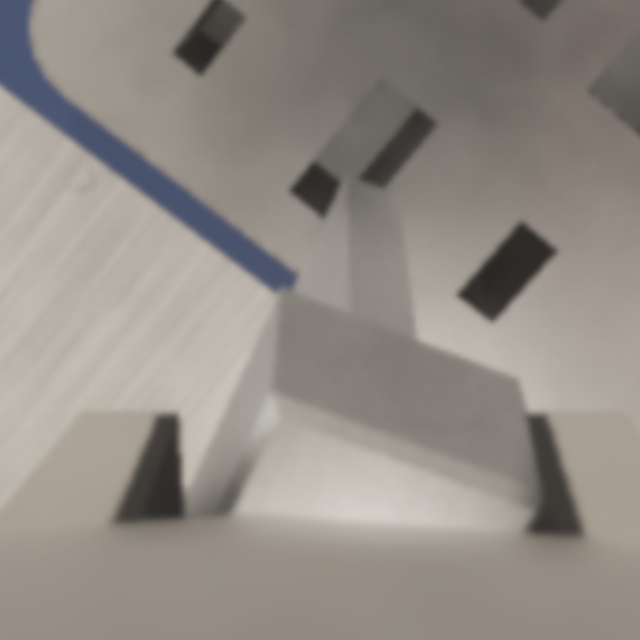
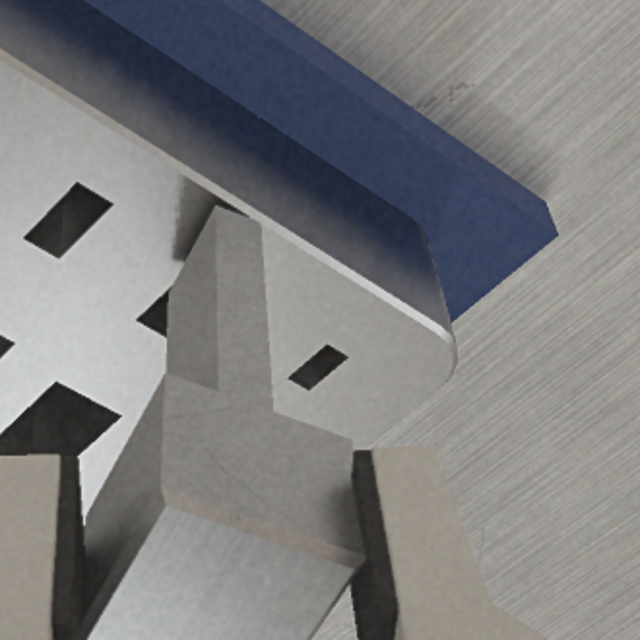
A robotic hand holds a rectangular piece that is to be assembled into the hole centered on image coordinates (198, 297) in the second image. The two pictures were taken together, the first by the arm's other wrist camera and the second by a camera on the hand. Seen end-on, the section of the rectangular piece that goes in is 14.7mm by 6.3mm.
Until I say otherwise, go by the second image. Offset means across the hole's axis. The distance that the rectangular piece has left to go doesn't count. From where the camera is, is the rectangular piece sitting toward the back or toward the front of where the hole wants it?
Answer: front
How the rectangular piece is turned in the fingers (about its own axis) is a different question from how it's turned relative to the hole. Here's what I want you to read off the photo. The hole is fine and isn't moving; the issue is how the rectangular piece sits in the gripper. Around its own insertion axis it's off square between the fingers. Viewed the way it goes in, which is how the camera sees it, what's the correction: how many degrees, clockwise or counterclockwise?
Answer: 24.3 degrees counterclockwise
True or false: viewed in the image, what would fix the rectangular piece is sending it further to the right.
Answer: False
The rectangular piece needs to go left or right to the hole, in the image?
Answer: Left
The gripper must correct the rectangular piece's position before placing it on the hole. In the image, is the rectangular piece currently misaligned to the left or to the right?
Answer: To the right
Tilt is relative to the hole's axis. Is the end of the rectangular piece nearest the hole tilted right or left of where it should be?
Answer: right
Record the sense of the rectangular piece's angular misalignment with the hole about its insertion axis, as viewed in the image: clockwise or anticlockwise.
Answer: anticlockwise
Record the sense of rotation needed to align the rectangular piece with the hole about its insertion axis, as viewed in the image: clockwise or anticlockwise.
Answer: clockwise
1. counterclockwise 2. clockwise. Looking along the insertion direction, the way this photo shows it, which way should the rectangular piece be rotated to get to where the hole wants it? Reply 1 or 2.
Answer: 2
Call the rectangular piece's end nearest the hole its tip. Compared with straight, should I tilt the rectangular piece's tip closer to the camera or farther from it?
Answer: Closer to the camera.
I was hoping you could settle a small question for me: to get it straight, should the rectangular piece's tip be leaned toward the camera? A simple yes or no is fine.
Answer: Yes
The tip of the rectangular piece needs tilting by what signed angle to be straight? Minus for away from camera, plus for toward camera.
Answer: +6.8°
